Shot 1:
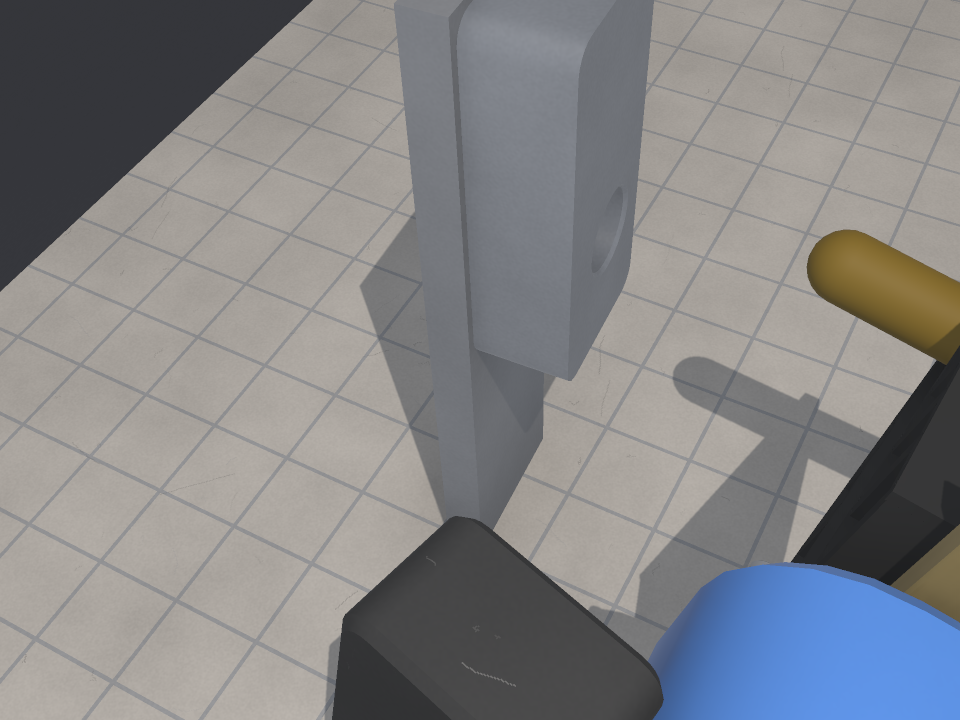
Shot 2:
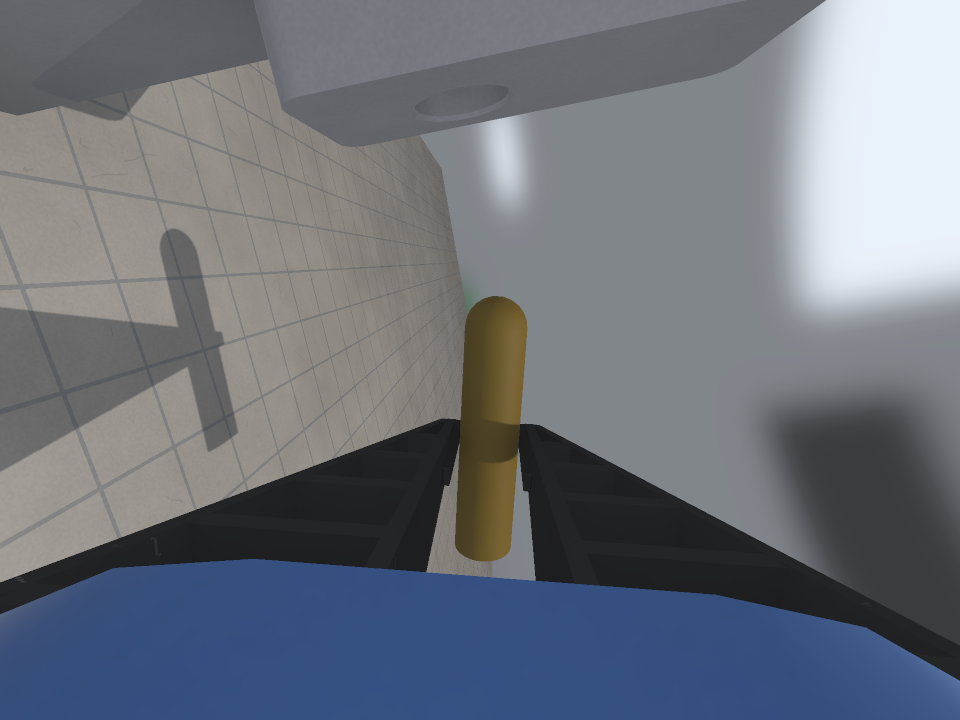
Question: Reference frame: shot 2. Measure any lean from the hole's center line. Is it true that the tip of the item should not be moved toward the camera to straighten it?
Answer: No

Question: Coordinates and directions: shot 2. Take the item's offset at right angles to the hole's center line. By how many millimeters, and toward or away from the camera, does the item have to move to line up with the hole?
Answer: 10.5 mm toward the camera.

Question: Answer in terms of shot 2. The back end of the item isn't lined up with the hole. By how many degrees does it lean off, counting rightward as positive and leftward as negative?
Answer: -13°

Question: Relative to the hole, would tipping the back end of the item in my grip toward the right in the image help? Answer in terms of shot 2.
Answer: Yes

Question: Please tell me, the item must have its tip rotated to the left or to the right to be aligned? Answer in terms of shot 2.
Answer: To the left.

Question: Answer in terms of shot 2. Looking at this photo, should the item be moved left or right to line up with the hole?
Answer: It should be moved left.

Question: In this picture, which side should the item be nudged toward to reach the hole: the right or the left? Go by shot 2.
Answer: It should be nudged toward the left.
